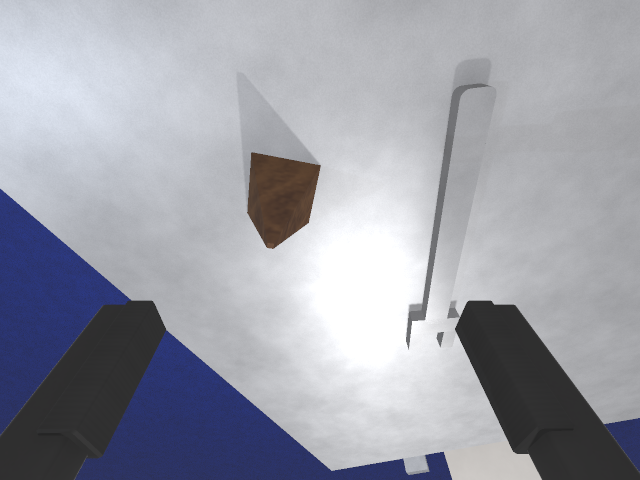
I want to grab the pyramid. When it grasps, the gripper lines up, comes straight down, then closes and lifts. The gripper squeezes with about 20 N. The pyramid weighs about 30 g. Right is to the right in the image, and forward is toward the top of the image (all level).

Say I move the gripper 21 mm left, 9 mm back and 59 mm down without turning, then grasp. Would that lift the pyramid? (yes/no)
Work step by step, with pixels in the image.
Open fingertips: (176, 231) and (361, 232)
Their height above the table: 70 mm
Way in: clear.
Between the pads: nothing. They close 16 mm short of it.
Answer: no
